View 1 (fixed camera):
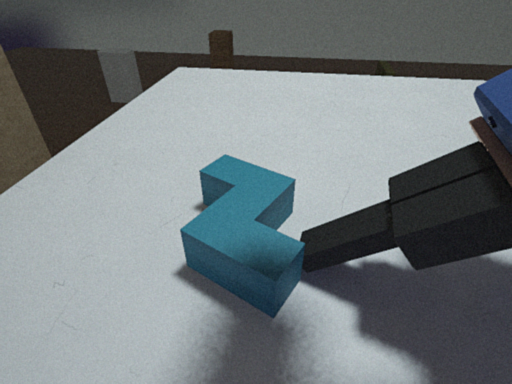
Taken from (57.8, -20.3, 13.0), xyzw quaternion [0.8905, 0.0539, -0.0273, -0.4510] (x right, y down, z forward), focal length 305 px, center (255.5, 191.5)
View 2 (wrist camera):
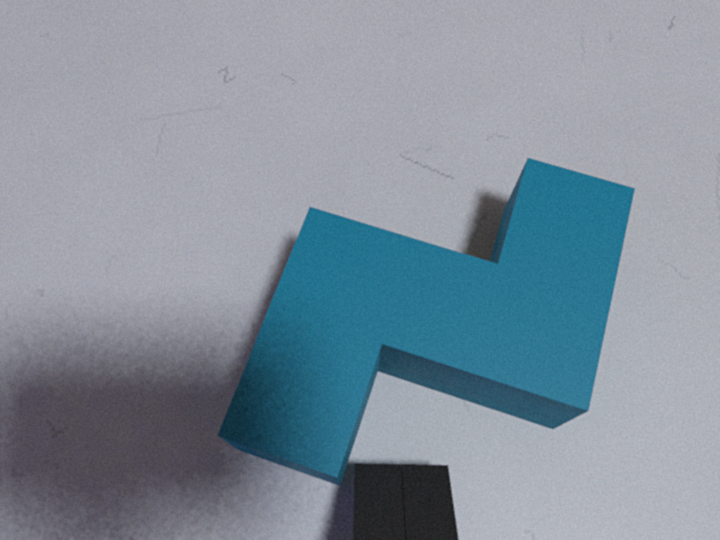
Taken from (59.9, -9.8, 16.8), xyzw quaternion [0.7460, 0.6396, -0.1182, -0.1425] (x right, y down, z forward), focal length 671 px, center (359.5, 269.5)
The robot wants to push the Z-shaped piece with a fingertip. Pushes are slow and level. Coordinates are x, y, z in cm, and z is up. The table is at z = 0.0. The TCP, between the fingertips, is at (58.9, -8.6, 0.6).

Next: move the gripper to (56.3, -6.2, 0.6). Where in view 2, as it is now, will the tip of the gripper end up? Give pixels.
(476, 350)

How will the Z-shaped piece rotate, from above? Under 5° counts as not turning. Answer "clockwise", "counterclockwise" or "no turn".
counterclockwise

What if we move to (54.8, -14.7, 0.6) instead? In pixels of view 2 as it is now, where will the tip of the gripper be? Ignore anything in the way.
(129, 342)

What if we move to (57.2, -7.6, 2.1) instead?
(435, 382)
